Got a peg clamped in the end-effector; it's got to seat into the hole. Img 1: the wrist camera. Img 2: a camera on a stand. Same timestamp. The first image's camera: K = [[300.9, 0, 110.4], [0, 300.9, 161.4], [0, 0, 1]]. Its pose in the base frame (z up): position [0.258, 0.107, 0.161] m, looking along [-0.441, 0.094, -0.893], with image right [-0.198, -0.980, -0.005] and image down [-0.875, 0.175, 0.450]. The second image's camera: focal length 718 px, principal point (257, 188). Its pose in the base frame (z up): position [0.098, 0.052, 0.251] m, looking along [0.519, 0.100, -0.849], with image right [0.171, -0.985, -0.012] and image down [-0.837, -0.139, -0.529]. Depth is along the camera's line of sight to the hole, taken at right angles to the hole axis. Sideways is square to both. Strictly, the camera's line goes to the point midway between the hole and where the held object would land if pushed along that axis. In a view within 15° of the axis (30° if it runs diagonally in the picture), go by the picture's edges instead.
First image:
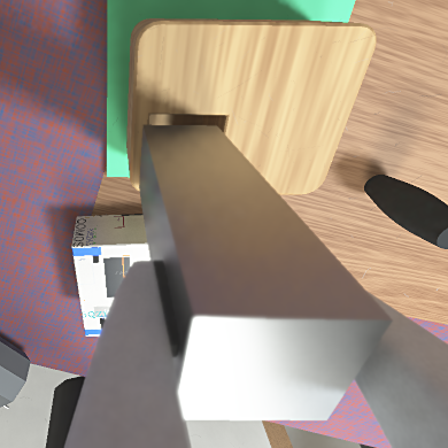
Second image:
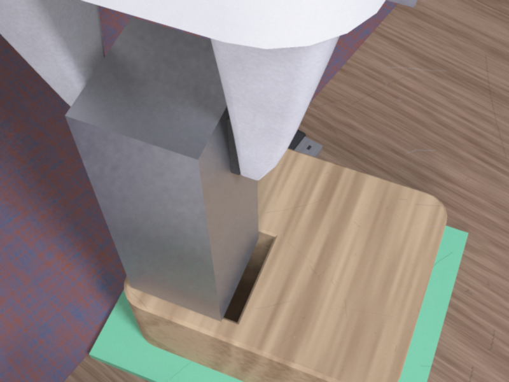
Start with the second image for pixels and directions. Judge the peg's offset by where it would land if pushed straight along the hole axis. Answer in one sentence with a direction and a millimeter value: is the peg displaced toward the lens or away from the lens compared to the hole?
It is displaced 0.6 mm toward the lens.
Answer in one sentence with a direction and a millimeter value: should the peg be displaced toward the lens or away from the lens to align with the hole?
It should be displaced 0.6 mm away from the lens.
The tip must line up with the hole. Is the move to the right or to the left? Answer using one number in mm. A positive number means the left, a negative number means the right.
-4.7
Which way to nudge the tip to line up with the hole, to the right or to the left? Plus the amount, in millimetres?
4.7 mm right
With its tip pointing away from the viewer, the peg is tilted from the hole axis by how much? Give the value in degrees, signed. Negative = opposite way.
0
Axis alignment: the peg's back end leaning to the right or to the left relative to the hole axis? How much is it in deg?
0 degrees
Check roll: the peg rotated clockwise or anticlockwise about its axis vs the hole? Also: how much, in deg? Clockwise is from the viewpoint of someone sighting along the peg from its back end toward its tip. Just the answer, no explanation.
0 degrees
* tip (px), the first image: (175, 158)
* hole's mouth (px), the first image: (184, 150)
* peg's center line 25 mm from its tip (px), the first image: (188, 188)
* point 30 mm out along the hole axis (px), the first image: (202, 185)
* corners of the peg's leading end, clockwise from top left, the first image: (142, 124), (216, 125), (205, 188), (139, 187)
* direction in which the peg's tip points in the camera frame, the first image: [0.00, -0.45, 0.89]
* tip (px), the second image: (196, 262)
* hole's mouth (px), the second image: (210, 260)
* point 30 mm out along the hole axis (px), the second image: (203, 214)
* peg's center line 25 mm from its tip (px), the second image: (189, 225)
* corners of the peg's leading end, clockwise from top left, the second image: (173, 208), (258, 238), (221, 321), (131, 287)
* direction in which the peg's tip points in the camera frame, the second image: [0.01, 0.53, 0.85]
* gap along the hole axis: 1.7 mm
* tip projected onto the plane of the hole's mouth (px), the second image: (196, 265)
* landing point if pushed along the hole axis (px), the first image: (175, 156)
